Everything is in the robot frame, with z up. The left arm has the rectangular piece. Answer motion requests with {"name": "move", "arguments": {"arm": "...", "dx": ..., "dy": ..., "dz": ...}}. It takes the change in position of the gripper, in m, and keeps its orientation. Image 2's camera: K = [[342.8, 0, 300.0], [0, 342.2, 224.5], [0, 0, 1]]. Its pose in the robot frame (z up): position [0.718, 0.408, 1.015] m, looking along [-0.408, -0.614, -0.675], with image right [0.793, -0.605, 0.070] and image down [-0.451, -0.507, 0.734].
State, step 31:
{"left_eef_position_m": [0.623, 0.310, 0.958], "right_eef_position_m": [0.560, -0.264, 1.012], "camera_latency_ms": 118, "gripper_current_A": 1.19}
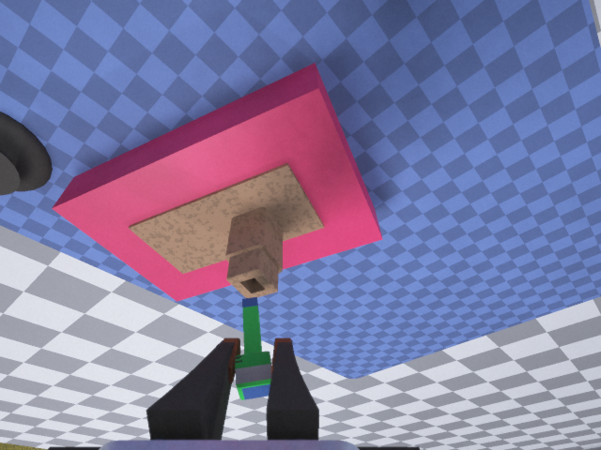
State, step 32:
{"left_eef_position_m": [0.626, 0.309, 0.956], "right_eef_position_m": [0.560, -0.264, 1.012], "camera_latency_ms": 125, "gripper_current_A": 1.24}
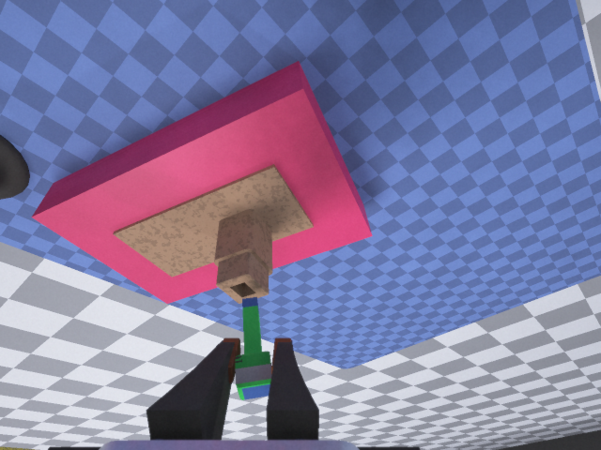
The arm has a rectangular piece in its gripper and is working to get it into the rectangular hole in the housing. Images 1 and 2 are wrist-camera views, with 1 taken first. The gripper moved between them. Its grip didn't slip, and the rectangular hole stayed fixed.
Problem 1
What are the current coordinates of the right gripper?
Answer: [0.560, -0.264, 1.012]
